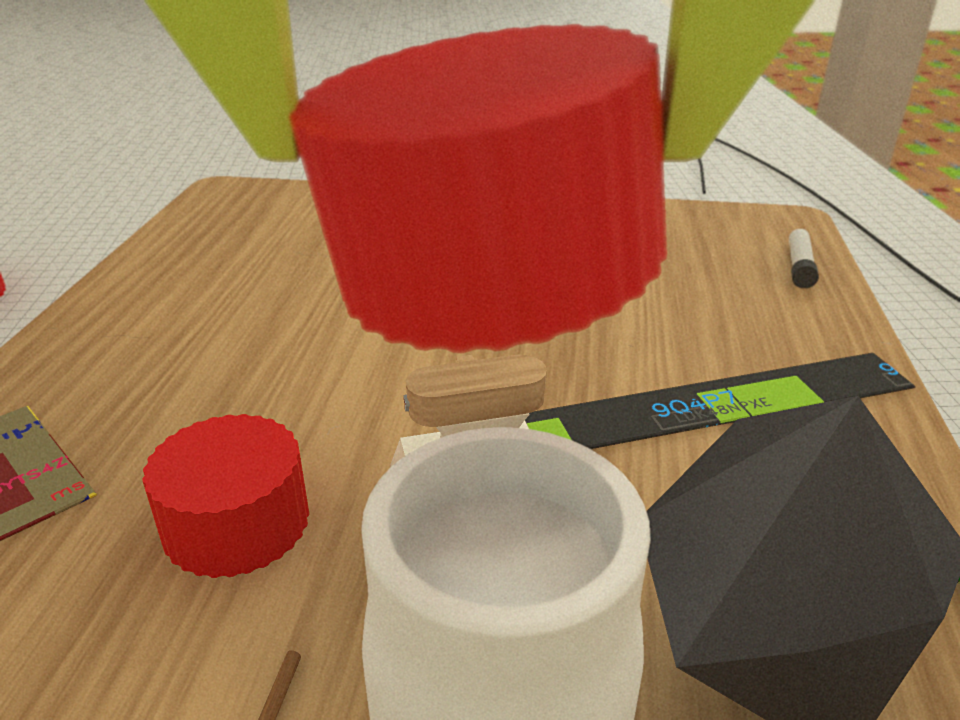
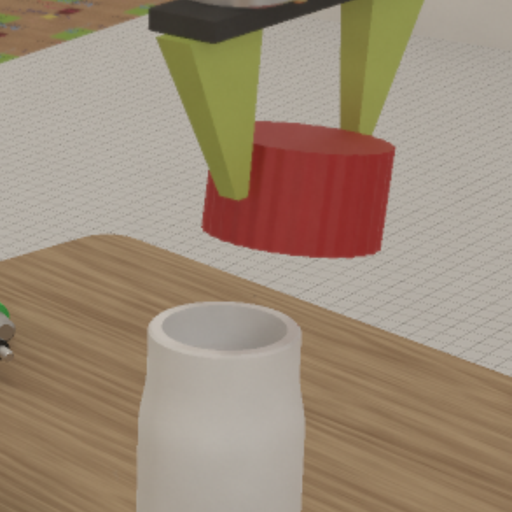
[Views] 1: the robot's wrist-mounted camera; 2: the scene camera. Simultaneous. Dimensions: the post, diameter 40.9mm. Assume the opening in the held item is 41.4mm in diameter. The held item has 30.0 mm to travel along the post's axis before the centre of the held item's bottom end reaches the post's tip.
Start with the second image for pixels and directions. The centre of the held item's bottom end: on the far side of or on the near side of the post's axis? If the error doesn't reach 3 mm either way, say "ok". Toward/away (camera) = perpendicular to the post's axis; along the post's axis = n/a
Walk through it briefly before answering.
The second image: leading end at [290, 237], post at [224, 327]
The first image: leading end at [501, 261], post at [505, 512]
Let g be the gap along the axis, d the offset away from the second image's camera, and s the offset to the right in the second image
s ≈ 16.2 mm
In the second image it looks 23.8 mm out along the axis: 0.93 g + 0.37 d - 0.01 s = 23.8
In the first image it looks -1.4 mm across the axis (right is positive): -0.78 d - 0.62 s = -1.4
Solving: g = 30.2 mm, d = -11.1 mm
Final answer: near side

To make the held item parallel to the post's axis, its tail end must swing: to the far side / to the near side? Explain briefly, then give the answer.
If it were straight, the held item would be seen about 71° from end-on
It's seen about 79° from end-on
Its tail end leans 79 - 71 = 8° to the far side, so its leading end points to the near side
Final answer: near side

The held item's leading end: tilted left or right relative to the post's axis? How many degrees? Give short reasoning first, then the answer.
Leading end at [290, 237]
20 mm back along its center line: [300, 161]
If it were straight, that would be at [293, 163]
The difference has a component of 7.0 px right
At about 3.98 px/mm, that's 7.0 / 3.98 = 1.8 mm
Its tail end leans asin(1.8 / 20) = 5° that way, so its leading end points left
Final answer: 5 degrees left
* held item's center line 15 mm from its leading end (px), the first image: [484, 160]
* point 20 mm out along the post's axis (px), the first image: [508, 399]
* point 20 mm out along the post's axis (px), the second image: [226, 257]
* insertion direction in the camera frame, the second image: [0.03, 0.93, 0.37]
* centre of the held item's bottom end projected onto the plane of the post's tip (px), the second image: [285, 345]
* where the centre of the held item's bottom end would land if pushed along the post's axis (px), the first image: [498, 427]

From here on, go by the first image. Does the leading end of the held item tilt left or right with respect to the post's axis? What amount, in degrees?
9 degrees right

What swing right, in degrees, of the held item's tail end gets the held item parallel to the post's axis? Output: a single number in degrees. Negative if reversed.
9

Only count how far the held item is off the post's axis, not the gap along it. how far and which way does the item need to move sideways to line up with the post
1.3 mm right
